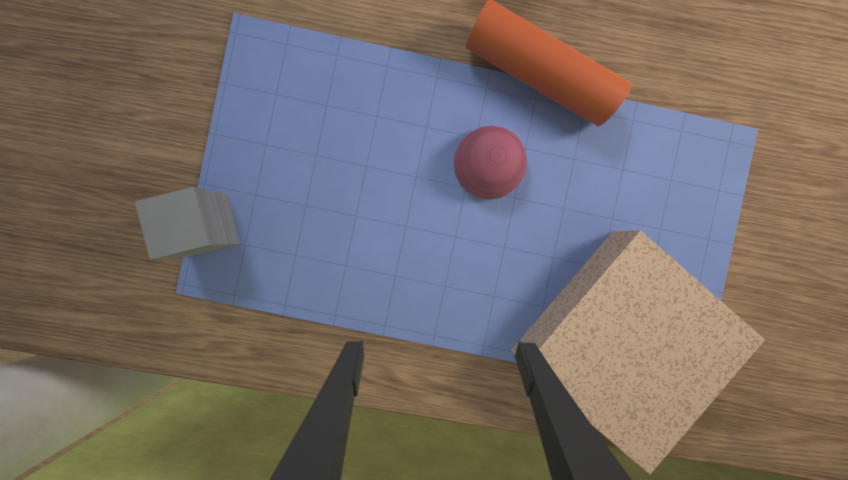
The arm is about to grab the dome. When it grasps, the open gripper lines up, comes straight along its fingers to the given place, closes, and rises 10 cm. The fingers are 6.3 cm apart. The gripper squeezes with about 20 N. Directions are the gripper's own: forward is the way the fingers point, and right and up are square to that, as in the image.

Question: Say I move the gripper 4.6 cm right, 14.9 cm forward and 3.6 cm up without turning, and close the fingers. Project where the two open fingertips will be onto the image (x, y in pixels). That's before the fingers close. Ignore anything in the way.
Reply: [452, 156] and [536, 158]

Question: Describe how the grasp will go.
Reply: It's held firmly, and lifts cleanly.
